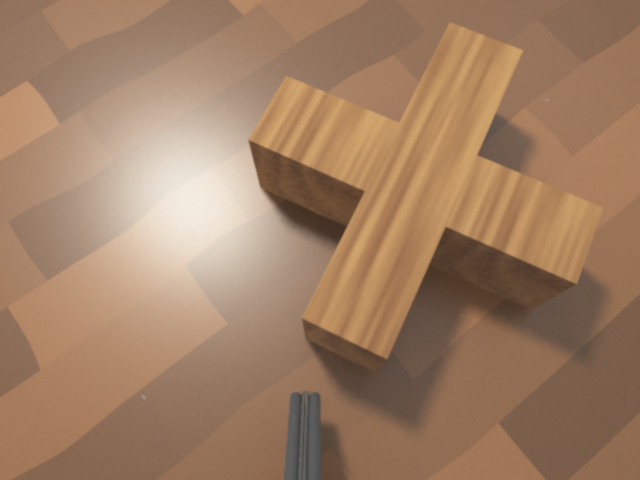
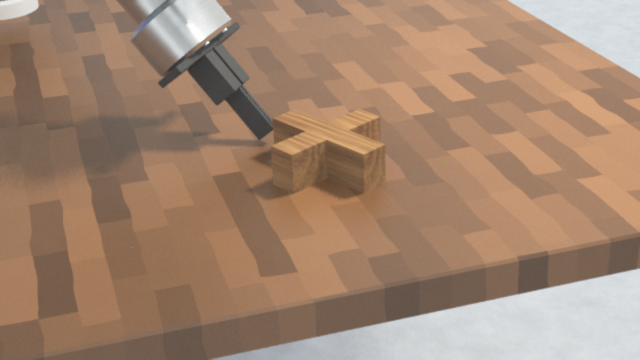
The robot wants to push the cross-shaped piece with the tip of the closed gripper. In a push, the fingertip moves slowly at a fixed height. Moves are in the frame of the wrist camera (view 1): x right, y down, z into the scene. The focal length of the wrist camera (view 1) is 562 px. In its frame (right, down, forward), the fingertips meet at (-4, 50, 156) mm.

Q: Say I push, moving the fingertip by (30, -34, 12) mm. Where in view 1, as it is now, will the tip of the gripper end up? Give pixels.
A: (406, 292)

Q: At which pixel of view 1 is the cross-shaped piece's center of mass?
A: (412, 196)

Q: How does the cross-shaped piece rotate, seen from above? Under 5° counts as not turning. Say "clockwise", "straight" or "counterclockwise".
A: counterclockwise

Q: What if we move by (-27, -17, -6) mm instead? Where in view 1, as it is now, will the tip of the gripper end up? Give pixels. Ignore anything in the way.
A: (204, 364)

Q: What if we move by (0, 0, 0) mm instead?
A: (307, 419)

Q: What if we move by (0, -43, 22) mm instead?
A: (307, 260)
